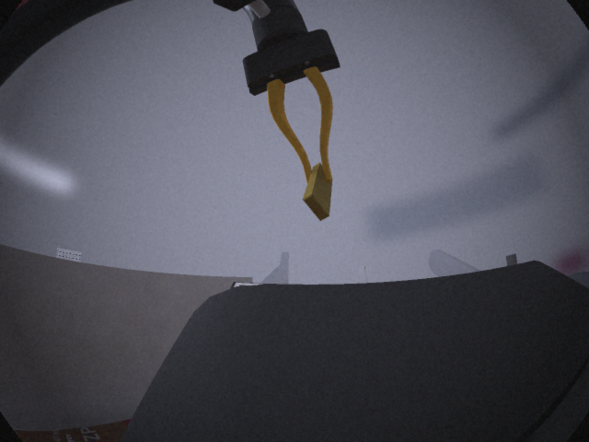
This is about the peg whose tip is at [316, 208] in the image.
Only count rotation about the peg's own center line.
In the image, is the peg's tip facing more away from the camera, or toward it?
Toward
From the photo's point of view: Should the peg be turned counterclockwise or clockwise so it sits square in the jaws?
Clockwise
